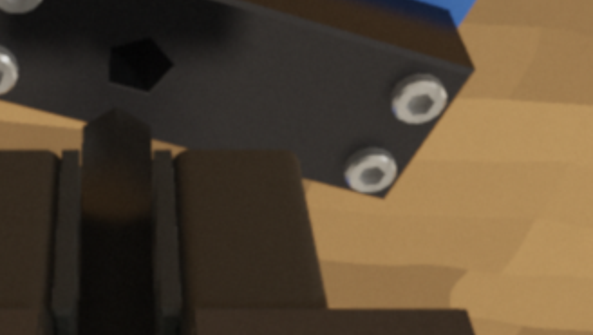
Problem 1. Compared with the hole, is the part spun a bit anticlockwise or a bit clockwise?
anticlockwise

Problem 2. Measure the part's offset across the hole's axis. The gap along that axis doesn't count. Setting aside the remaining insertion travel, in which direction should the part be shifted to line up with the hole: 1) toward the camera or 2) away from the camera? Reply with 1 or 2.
1

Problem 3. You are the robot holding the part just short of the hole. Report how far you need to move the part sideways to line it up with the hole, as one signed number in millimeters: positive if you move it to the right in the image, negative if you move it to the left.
+2.8 mm

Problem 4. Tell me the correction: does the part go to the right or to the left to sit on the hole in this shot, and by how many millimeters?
To the right, 2.8 millimeters

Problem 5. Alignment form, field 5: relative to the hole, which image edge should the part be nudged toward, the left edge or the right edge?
Right edge
